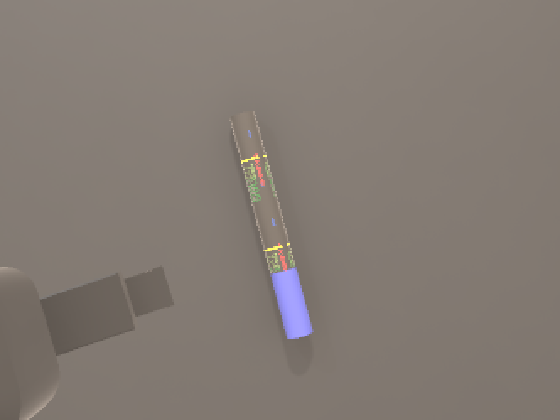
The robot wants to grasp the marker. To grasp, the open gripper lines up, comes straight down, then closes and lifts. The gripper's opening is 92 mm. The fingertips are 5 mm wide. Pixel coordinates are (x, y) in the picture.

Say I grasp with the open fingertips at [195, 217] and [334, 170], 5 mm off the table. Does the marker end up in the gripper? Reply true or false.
true
